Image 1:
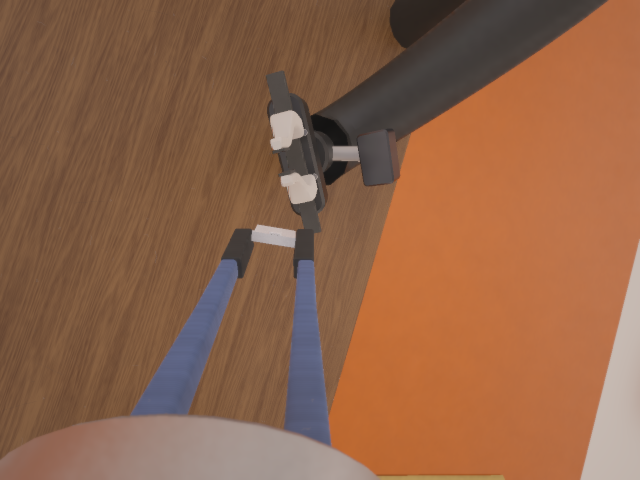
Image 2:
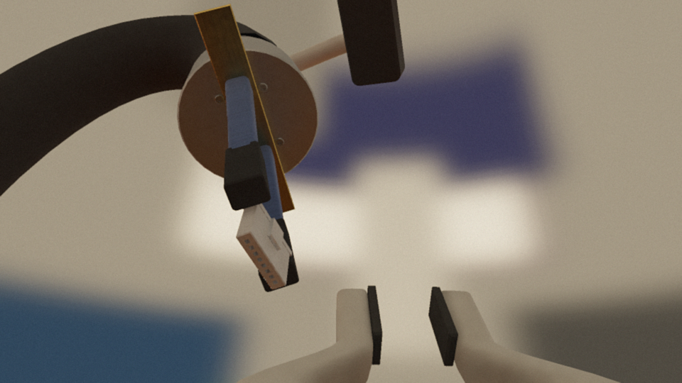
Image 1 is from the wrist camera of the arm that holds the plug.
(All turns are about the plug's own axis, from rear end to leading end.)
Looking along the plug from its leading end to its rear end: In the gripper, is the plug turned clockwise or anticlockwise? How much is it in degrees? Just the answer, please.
Anticlockwise, 10 deg
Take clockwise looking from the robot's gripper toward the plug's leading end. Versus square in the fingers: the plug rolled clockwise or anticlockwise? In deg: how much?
Clockwise, 10 deg
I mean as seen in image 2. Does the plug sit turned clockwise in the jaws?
No
